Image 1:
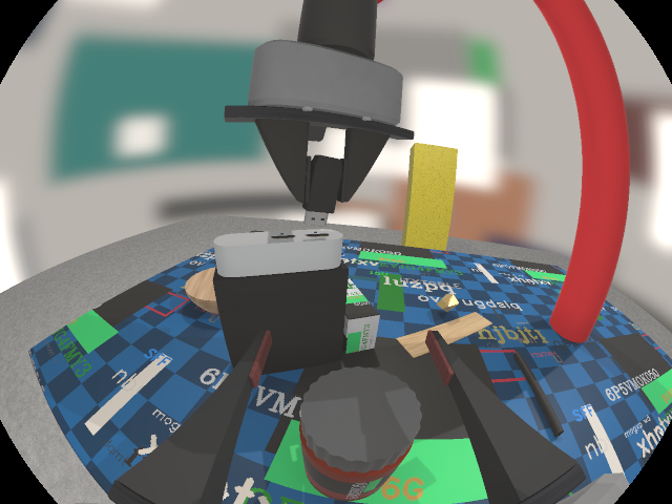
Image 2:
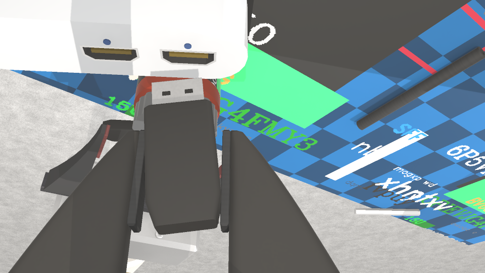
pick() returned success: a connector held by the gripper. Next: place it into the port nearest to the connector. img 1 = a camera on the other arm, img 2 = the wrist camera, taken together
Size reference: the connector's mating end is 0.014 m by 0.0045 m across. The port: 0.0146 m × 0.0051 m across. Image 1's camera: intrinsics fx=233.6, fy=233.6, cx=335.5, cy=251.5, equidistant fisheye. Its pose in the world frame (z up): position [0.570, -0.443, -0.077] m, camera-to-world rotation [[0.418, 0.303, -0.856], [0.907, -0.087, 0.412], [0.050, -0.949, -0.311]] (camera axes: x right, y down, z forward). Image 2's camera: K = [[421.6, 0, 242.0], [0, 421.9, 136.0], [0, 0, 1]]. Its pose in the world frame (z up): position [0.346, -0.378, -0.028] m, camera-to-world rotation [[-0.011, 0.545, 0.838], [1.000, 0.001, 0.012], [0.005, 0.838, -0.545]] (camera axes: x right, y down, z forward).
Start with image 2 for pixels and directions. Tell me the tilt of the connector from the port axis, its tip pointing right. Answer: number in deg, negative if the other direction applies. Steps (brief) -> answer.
Tip at x=177, y=84
30 mm back along its center line: x=183, y=182
If it were straight, that would be at x=169, y=182
The difference has a component of 14.8 px right
At about 4.04 px/mm, that's 14.8 / 4.04 = 3.7 mm
Its back end leans asin(3.7 / 30) = 7° that way, so its tip points left
Answer: -7
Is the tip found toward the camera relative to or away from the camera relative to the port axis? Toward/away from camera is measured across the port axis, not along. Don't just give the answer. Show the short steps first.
Image 2: tip at x=177, y=84, port at x=188, y=58
Image 1: tip at x=315, y=224, port at x=317, y=235
Let g be the gap along the axis, d the offset away from image 2's camera, and s the offset to the right in image 2
s ≈ -2.4 mm
In image 2 it looks 7.6 mm out along the axis: 0.78 g + 0.63 d + 0.01 s = 7.6
In image 1 it looks 6.2 mm out along the axis: 0.95 g - 0.31 d + 0.07 s = 6.2
Solving: g = 7.6 mm, d = 2.7 mm
Answer: away
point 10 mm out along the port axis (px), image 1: x=318, y=219
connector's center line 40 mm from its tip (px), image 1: x=327, y=159
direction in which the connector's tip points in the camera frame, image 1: [-0.19, 0.92, 0.34]
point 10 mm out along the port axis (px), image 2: x=186, y=86
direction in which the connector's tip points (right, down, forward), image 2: [-0.12, -0.88, 0.46]
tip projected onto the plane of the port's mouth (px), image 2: x=179, y=62
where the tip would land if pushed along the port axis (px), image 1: x=314, y=236
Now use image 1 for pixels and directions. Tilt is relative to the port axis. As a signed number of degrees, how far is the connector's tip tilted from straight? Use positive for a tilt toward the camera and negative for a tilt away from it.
+2°
